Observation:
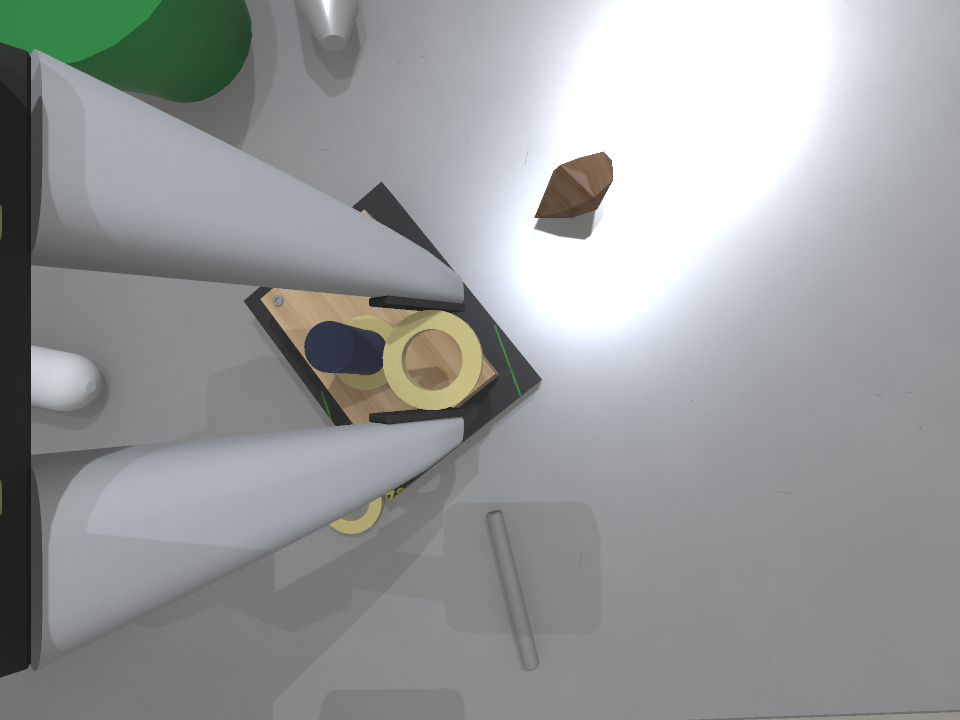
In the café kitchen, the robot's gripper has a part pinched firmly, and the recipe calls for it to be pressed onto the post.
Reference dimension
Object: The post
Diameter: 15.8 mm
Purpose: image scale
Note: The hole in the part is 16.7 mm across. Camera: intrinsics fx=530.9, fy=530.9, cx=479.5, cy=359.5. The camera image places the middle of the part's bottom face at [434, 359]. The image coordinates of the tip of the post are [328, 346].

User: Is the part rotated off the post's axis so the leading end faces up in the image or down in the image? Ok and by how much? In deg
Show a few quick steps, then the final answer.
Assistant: Leading end at [434, 359]
10 mm back along its center line: [427, 359]
If it were straight, that would be at [426, 358]
The difference has a component of 1.3 px down in the image
At about 3.86 px/mm, that's 1.3 / 3.86 = 0.3 mm
Its back end leans asin(0.3 / 10) = 2° that way, so its leading end points up in the image
So: Up, 2 degrees
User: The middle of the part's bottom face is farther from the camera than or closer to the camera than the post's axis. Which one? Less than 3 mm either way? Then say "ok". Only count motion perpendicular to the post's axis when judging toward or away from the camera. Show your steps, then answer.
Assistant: Leading end at [434, 359], post at [328, 346]
Gap along the axis ≈ 8.7 mm
Pushed straight on, it lands at [441, 361]
Its miss has a component of 113.7 px closer to the camera
Scale that way ≈ 3.22 px/mm
Offset = 113.7 / 3.22 = 35.3 mm
So: Closer
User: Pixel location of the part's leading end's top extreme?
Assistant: [442, 312]
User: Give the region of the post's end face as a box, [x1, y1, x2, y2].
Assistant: [304, 320, 353, 372]
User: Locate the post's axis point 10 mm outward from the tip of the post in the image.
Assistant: [313, 344]
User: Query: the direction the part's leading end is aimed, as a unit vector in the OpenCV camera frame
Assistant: [0.09, 0.00, 1.00]
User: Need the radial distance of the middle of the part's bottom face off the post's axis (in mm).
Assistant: 35.3 mm
